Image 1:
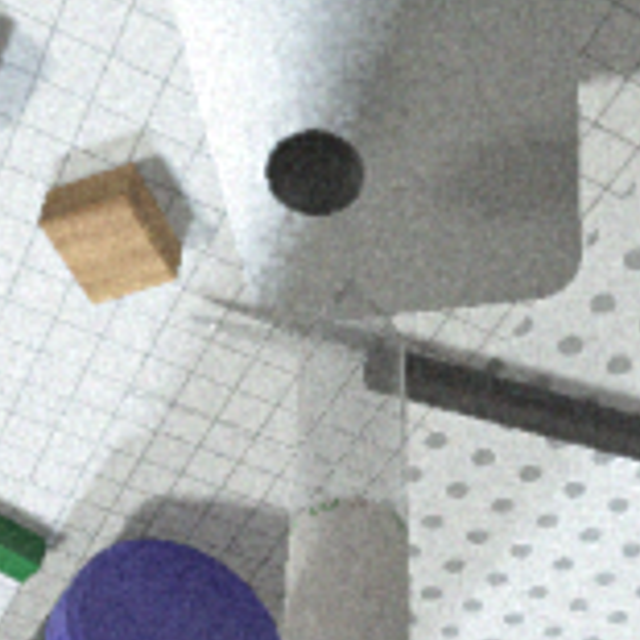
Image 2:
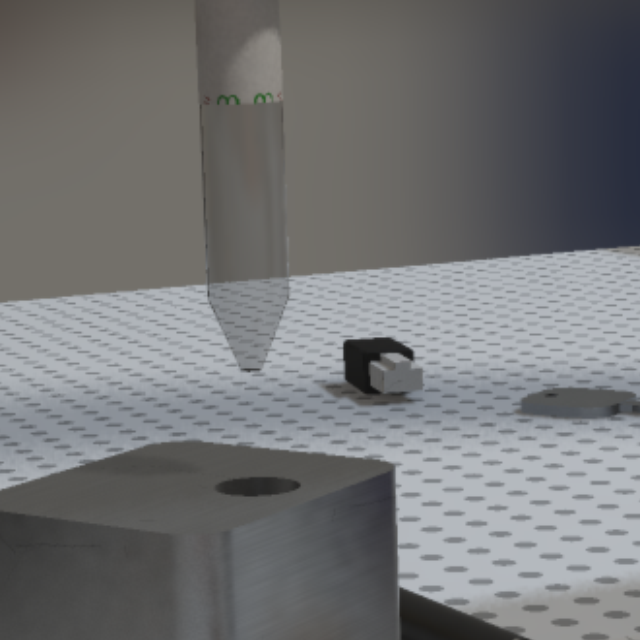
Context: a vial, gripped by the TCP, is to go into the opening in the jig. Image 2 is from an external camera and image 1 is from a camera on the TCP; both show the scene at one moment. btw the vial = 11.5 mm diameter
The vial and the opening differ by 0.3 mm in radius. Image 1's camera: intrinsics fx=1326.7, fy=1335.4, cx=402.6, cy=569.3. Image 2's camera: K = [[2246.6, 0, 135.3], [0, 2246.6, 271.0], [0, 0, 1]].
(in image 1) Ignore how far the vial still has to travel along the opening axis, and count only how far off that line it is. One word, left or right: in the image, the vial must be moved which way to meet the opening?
left

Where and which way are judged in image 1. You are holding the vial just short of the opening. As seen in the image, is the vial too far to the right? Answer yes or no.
Yes

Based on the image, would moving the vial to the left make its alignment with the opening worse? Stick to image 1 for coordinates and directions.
No

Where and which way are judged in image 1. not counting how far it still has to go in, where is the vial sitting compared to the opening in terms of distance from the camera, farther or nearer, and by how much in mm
farther, 4.7 mm

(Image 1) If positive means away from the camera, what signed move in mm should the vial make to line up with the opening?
-4.7 mm
